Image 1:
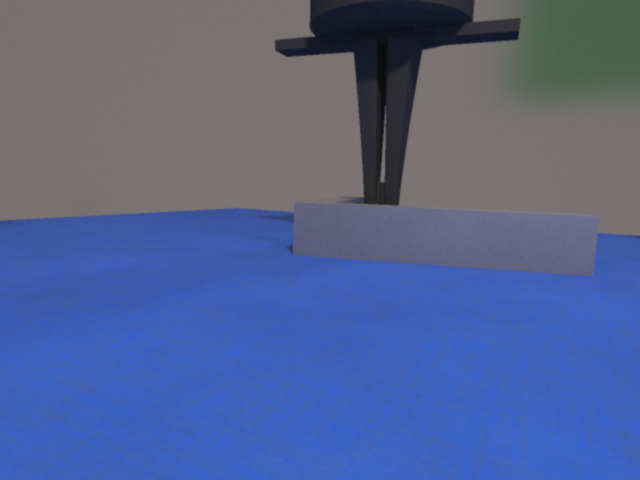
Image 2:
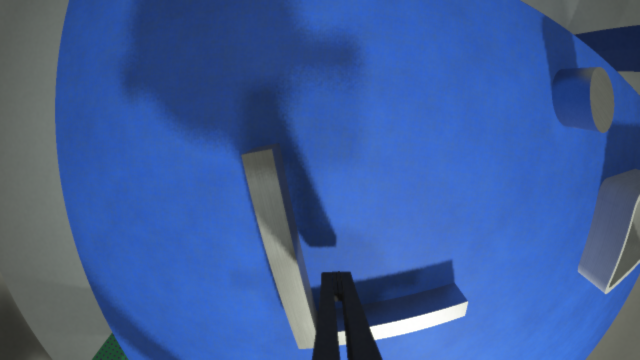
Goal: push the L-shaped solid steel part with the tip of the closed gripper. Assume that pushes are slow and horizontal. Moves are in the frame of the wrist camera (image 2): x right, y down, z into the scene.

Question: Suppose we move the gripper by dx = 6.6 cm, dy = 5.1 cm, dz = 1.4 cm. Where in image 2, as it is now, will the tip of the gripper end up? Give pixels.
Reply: (422, 324)

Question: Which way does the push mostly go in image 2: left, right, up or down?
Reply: right

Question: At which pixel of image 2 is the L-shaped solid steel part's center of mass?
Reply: (339, 291)

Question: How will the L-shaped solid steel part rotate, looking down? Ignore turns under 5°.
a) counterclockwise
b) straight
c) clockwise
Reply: c

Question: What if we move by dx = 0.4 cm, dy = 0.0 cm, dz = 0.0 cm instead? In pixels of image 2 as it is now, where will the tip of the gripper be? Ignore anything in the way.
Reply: (342, 275)
